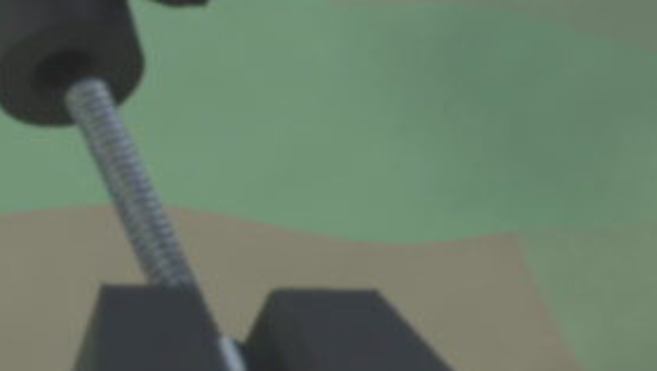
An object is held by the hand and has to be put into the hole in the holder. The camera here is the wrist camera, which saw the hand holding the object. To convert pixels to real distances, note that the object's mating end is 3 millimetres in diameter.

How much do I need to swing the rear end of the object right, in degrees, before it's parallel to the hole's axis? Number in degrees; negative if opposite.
-9

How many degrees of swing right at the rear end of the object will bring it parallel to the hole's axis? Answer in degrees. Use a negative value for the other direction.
-9

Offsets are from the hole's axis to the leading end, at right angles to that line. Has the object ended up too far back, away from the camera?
Yes

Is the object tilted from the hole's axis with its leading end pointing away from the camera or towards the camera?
Towards

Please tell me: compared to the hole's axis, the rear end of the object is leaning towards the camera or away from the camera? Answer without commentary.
Away
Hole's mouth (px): (67, 76)
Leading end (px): (85, 92)
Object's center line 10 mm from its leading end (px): (136, 204)
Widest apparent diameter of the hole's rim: 58 px
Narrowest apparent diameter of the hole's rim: 38 px

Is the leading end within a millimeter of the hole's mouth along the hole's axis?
Yes
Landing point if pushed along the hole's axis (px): (84, 87)
